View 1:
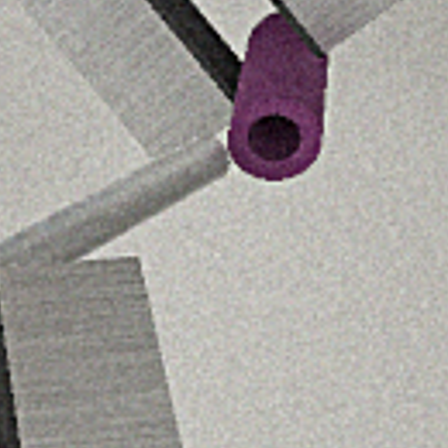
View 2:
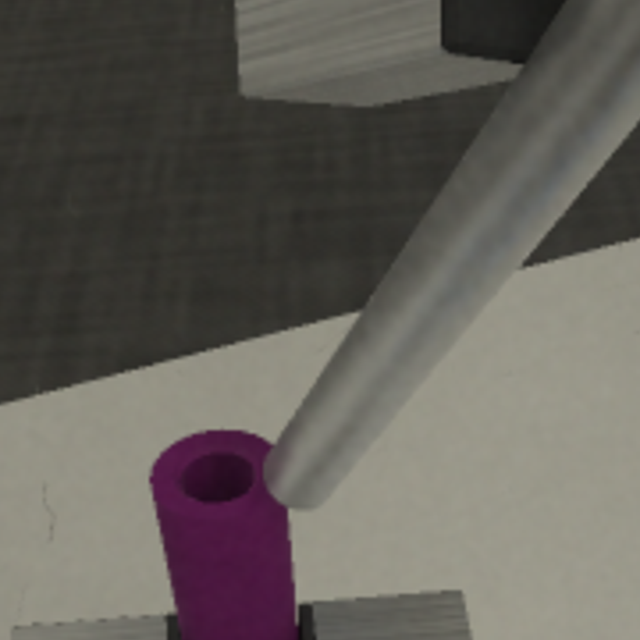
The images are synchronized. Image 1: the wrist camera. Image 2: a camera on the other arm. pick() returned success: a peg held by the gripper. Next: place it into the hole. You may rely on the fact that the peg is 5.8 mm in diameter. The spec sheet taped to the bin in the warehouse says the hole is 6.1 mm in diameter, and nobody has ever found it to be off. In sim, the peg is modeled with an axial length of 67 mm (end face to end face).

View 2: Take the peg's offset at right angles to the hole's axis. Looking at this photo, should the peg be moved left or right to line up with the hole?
It should be moved left.
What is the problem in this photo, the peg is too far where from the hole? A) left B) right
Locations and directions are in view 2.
B
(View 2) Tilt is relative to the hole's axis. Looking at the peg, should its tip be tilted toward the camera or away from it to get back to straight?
toward
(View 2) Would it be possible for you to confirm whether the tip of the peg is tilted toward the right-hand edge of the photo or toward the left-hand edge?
It is tilted toward the left-hand edge.
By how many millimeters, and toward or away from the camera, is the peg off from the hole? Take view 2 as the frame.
3.5 mm toward the camera.
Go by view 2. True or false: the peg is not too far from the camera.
True
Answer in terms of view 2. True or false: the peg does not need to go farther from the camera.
False
